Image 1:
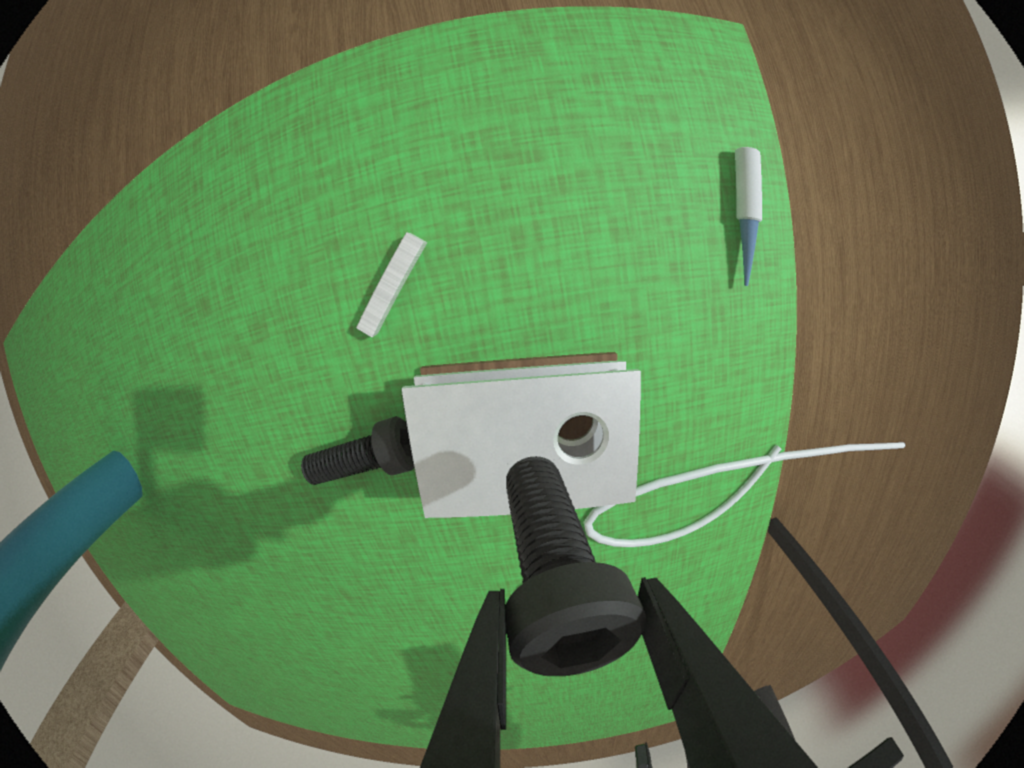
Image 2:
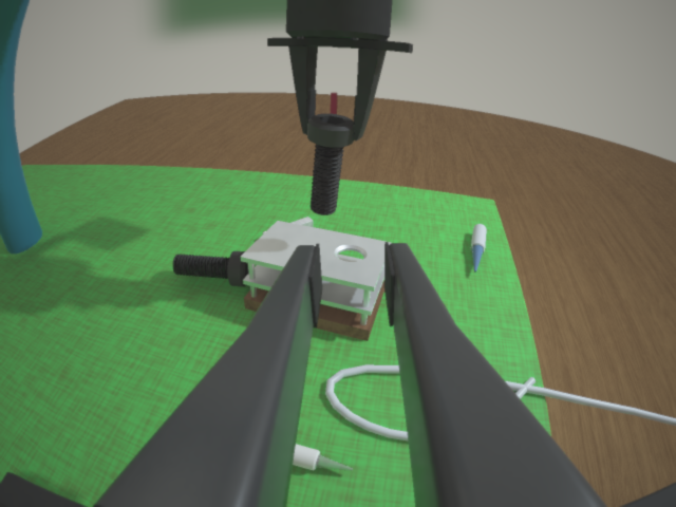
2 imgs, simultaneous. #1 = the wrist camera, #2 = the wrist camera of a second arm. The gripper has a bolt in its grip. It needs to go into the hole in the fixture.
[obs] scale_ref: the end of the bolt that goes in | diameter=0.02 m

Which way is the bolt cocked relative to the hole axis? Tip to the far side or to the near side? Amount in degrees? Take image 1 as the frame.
Near side, 8 degrees
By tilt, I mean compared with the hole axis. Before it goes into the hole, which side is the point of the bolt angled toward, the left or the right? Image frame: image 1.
It's angled toward the left.
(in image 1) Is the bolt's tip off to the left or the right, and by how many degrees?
The left, 4°
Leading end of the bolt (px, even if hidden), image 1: (532, 478)
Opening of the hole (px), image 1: (581, 439)
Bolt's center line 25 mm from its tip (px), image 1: (545, 523)
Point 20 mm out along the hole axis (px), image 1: (590, 458)
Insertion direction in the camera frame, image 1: [-0.01, -0.24, 0.97]
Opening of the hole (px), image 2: (350, 253)
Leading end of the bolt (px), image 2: (323, 208)
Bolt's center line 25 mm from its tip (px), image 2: (326, 179)
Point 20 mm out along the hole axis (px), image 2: (352, 230)
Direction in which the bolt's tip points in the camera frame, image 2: [-0.11, 0.77, 0.63]
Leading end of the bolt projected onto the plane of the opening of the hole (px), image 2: (321, 246)
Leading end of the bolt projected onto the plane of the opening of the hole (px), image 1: (527, 443)
